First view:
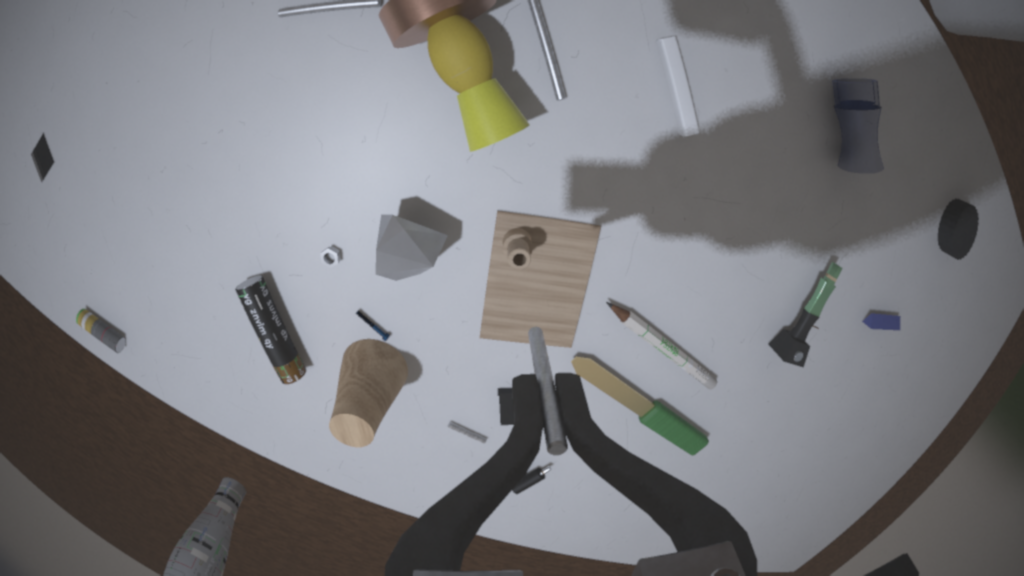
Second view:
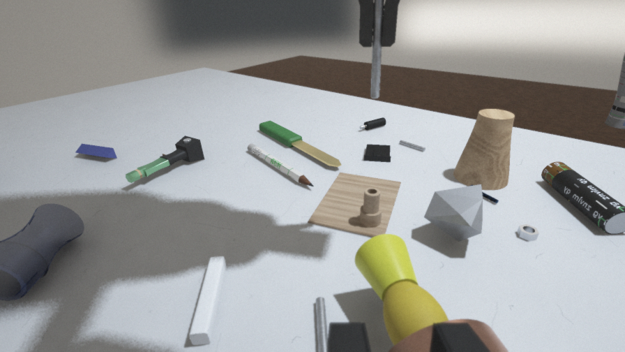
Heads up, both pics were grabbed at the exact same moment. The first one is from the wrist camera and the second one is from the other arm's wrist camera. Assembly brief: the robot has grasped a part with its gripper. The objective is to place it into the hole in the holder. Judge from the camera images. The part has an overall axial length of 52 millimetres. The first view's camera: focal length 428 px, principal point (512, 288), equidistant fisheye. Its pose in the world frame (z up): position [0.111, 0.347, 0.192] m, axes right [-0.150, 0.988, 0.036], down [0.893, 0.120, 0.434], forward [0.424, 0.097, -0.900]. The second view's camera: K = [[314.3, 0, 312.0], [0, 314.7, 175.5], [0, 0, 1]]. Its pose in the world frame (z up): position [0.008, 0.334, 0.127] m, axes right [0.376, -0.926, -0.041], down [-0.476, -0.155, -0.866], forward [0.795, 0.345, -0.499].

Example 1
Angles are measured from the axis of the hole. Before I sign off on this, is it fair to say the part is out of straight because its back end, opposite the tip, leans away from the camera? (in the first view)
No

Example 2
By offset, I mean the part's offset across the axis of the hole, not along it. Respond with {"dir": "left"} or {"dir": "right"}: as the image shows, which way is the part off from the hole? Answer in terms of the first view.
{"dir": "right"}

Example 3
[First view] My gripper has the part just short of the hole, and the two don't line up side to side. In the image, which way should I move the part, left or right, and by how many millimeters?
Left, 2 mm

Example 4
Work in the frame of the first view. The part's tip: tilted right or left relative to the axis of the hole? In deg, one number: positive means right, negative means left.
-1

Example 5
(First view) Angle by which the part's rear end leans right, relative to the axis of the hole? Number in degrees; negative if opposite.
1
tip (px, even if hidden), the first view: (535, 332)
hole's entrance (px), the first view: (519, 259)
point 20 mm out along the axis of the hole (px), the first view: (522, 278)
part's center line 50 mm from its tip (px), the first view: (556, 443)
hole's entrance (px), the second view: (372, 191)
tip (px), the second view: (374, 97)
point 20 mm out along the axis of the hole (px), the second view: (373, 164)
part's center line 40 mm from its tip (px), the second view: (378, 16)
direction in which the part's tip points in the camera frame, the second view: [0.06, 0.85, 0.52]
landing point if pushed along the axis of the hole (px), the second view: (369, 190)
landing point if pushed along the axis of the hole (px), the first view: (523, 259)
